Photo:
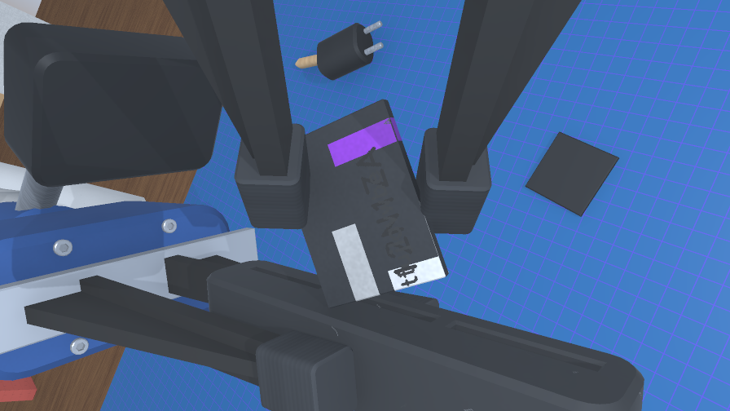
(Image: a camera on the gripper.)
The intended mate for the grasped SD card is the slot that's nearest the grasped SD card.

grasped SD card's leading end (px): x=386, y=292
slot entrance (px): x=380, y=303
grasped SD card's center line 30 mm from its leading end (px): x=331, y=135
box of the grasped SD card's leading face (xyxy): [329, 274, 449, 308]
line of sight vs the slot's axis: 68 deg
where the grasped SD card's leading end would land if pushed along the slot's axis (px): x=386, y=317

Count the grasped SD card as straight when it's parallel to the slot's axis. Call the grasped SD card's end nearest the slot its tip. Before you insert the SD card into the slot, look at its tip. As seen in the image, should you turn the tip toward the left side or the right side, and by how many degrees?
The left side, 18 degrees

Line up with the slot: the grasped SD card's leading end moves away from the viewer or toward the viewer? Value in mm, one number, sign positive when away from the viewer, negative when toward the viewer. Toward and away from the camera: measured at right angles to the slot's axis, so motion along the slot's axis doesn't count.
6.9

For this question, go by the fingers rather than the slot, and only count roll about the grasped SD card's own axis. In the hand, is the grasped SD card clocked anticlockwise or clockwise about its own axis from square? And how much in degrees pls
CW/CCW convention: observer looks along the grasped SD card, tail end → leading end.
clockwise, 26 deg

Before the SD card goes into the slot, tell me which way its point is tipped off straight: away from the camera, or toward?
Toward

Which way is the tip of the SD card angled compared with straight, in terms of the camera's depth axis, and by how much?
Toward the camera, 12°

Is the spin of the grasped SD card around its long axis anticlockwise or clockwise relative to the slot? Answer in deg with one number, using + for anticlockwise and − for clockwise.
16
